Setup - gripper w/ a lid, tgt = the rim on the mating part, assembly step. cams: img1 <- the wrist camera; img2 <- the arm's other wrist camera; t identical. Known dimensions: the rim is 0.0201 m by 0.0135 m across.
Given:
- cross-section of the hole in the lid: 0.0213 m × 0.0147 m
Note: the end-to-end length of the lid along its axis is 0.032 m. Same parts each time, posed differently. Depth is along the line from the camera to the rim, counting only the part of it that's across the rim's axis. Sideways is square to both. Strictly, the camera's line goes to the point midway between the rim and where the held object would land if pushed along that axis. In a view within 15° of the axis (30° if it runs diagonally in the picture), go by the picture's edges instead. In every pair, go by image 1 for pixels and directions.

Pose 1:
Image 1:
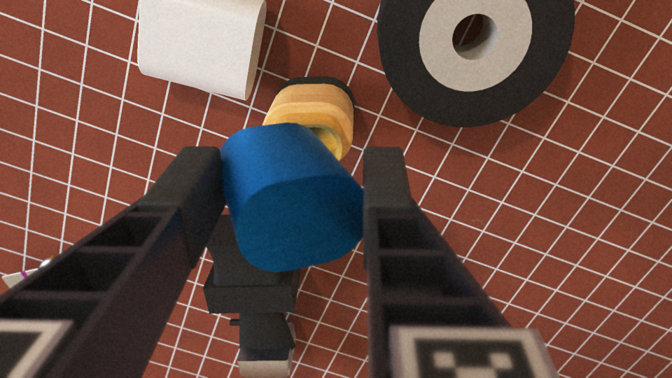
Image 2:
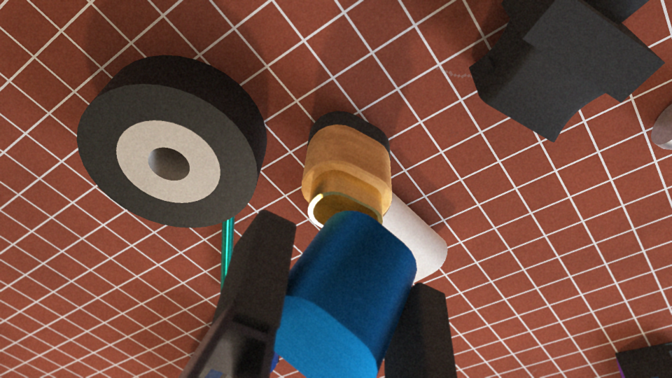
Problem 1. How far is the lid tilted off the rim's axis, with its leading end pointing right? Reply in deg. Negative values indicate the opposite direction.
-18.9
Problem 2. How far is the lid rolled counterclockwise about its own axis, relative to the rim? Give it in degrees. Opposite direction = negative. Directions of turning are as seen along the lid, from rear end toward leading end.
-0.9
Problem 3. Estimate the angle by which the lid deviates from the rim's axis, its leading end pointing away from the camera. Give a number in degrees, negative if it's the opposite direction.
9.6
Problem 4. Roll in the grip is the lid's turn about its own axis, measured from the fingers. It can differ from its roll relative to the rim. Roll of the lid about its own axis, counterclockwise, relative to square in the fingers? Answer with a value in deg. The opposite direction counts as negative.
0.4
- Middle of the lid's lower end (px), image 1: (271, 162)
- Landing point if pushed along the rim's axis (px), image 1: (276, 147)
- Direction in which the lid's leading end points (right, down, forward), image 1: [-0.32, -0.42, 0.85]
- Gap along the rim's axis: 8.7 mm

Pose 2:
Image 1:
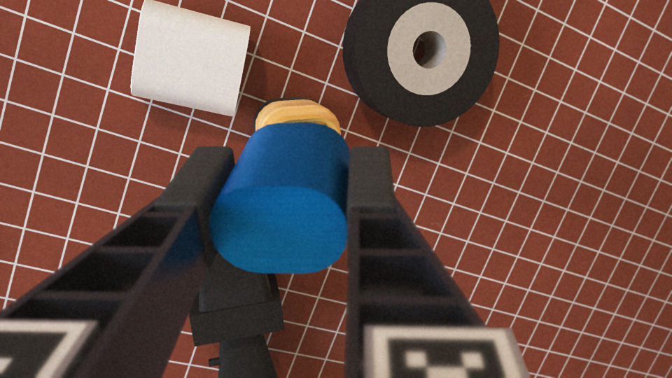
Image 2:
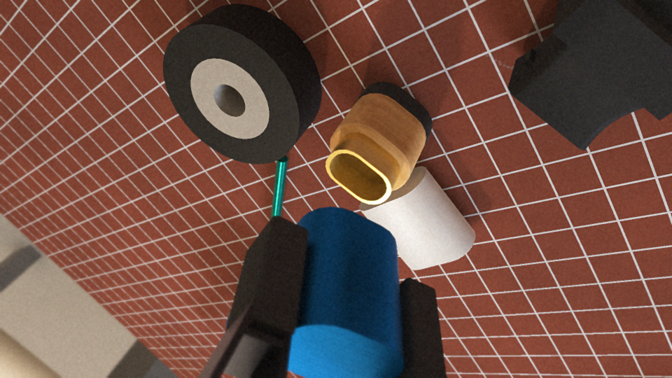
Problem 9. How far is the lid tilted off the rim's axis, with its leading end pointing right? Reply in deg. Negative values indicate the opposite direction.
15.2
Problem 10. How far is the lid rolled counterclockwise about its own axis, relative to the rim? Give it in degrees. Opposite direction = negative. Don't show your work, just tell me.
0.0
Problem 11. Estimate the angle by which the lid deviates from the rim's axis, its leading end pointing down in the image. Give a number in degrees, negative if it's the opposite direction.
-12.1
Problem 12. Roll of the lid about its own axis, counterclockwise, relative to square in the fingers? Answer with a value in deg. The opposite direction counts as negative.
0.0
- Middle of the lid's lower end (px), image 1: (297, 159)
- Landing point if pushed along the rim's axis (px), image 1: (287, 144)
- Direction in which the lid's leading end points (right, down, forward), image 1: [0.04, -0.48, 0.88]
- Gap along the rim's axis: 21.0 mm

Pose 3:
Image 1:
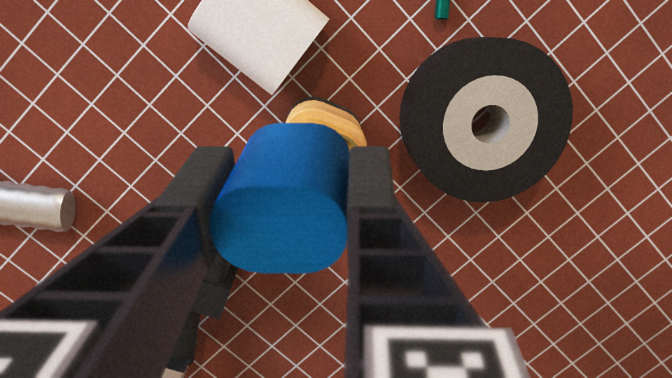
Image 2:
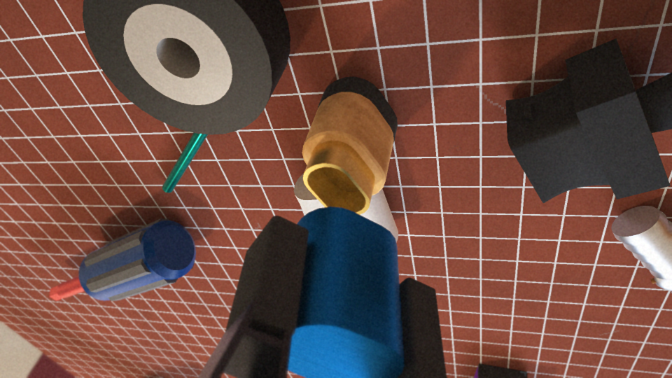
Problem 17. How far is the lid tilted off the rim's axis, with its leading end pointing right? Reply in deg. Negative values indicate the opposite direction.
4.2
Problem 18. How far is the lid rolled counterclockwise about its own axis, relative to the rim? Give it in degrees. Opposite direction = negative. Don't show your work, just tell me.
23.6
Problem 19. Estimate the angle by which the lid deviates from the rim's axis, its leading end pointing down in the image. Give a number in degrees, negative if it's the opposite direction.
-10.5
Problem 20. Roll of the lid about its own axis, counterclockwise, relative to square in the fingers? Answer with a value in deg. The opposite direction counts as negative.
0.0
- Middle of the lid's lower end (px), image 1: (297, 159)
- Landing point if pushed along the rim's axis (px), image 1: (300, 148)
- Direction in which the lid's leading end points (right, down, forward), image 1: [0.04, -0.48, 0.88]
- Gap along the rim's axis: 12.0 mm

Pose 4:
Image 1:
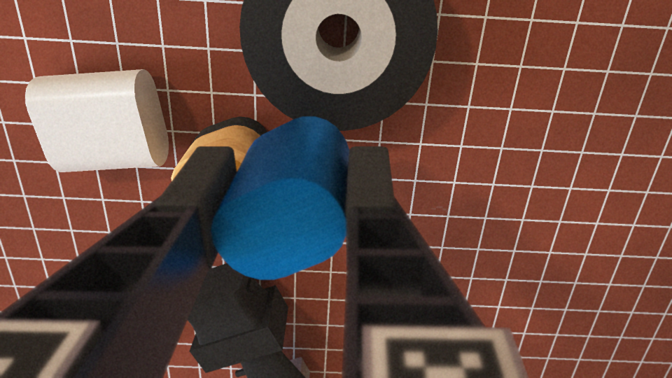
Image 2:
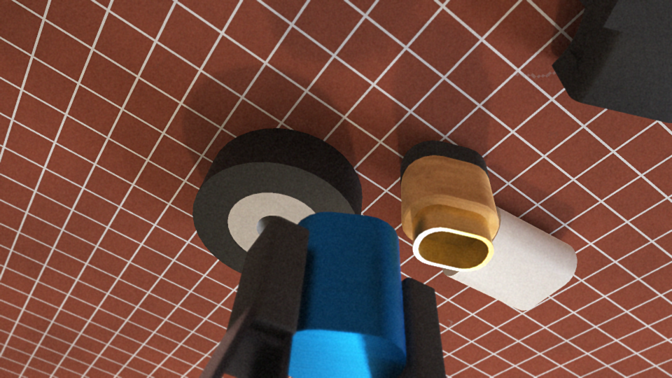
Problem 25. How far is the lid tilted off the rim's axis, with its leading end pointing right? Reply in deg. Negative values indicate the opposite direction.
1.9
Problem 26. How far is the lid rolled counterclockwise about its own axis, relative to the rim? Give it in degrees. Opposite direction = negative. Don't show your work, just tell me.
7.4
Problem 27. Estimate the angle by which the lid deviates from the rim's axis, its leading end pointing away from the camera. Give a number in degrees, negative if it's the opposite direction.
-1.6
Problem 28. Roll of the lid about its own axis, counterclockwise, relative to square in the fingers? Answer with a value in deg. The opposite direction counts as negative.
26.5
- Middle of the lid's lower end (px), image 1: (297, 159)
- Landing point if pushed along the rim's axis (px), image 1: (298, 156)
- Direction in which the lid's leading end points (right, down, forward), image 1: [0.04, -0.48, 0.88]
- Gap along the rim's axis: 2.2 mm

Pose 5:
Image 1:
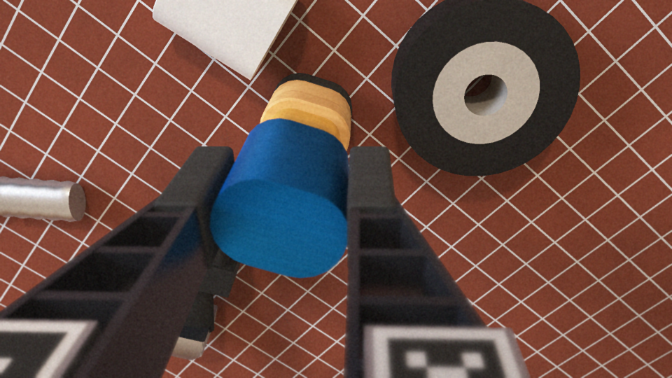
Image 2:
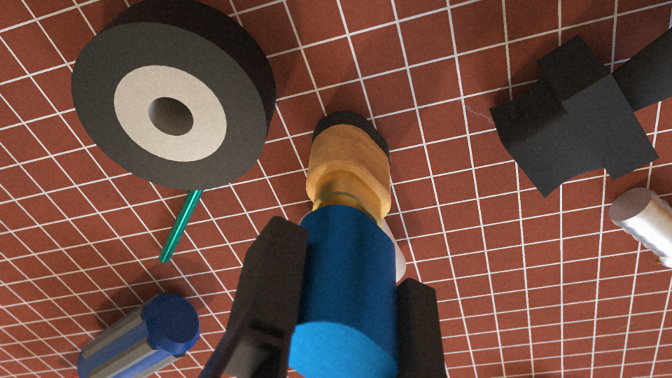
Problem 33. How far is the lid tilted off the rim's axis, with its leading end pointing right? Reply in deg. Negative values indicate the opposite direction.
-1.1
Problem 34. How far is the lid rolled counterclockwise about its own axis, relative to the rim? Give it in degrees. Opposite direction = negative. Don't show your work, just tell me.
-1.5
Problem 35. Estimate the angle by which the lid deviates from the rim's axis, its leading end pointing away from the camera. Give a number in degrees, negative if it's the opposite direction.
0.9
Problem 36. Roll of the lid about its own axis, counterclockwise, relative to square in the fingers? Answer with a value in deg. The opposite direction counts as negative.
-19.6
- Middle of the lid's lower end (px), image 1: (296, 160)
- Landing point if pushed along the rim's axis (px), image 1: (299, 147)
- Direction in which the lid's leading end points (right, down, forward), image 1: [0.02, -0.47, 0.88]
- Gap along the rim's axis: 7.9 mm

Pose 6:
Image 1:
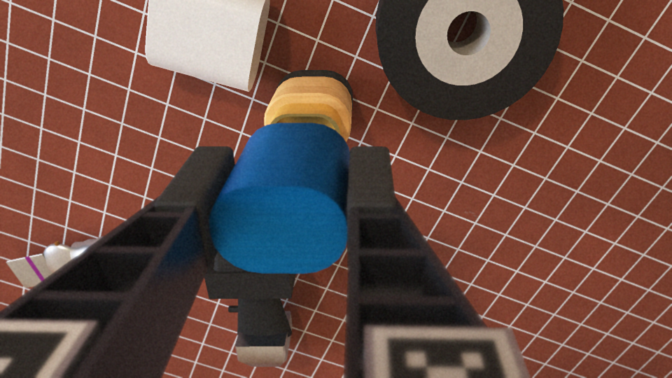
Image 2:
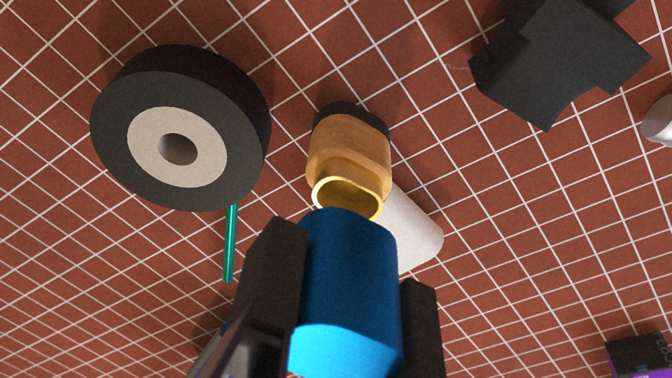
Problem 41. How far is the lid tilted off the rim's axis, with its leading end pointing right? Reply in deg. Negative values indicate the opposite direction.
0.0
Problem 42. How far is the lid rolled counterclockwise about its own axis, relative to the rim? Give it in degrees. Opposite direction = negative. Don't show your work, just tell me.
0.0
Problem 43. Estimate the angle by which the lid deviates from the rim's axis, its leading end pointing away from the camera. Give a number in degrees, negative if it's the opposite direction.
0.0
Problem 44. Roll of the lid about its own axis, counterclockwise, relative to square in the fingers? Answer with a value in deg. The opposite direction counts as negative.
0.0
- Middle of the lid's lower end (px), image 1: (297, 159)
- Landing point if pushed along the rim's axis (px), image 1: (304, 136)
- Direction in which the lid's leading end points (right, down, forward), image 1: [0.04, -0.48, 0.88]
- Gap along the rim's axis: 15.0 mm
